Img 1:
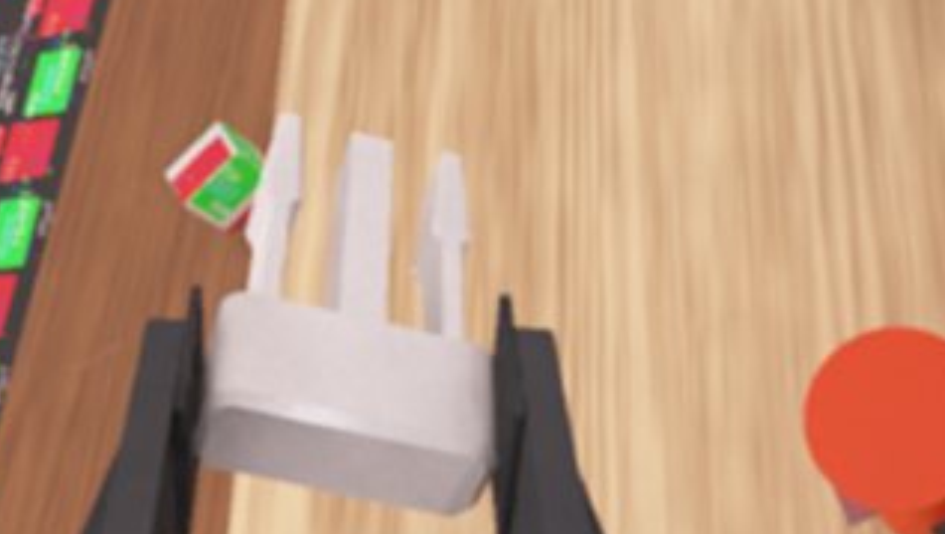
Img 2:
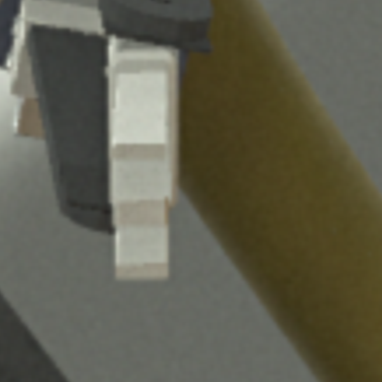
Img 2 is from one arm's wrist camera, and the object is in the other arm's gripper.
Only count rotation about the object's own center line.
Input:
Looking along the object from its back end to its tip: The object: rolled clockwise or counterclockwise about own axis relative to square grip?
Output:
clockwise
